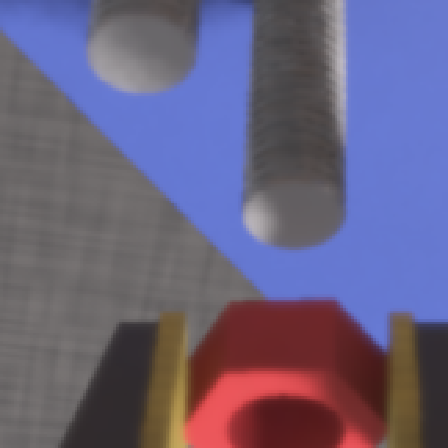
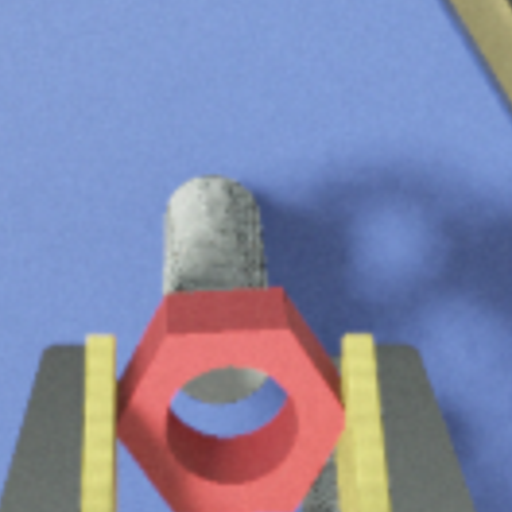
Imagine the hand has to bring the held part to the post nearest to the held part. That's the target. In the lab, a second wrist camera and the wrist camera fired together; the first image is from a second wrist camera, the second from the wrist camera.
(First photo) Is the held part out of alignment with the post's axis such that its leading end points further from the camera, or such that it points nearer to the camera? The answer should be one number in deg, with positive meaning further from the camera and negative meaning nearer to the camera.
0

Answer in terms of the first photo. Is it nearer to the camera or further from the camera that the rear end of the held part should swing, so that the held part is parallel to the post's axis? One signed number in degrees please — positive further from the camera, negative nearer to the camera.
0

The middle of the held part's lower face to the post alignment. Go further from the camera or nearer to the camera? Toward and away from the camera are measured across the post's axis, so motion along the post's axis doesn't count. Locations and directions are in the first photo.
nearer

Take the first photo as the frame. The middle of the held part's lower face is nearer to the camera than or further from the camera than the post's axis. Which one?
further
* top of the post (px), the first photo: [293, 216]
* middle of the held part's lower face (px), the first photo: [288, 356]
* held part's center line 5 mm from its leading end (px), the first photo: [286, 411]
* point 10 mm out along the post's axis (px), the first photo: [291, 318]
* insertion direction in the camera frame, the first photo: [0.00, -0.61, 0.80]
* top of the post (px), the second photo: [219, 357]
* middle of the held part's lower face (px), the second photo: [227, 378]
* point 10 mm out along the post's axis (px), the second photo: [223, 421]
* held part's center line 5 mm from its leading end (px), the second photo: [230, 413]
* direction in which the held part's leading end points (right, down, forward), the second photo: [-0.01, -0.45, 0.89]
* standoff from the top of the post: 10.6 mm
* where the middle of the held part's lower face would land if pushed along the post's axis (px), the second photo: [223, 313]
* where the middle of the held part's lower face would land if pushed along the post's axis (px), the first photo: [291, 248]

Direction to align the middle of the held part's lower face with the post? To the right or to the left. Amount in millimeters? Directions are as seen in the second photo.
0.5 mm left

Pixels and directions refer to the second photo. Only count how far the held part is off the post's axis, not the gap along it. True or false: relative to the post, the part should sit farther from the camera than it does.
True
